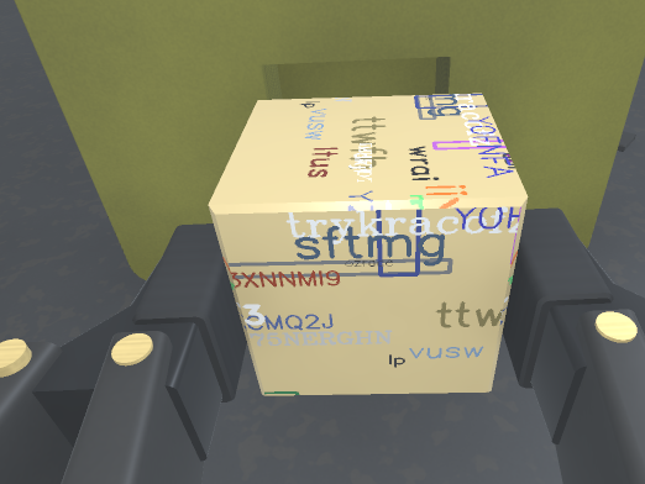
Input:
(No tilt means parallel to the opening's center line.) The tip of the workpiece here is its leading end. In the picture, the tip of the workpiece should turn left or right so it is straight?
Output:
left
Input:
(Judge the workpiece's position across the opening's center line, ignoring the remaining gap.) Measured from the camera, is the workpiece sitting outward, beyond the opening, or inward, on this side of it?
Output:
Inward
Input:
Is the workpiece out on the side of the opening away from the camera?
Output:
No
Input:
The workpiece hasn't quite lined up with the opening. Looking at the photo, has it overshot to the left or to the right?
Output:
It has overshot to the right.
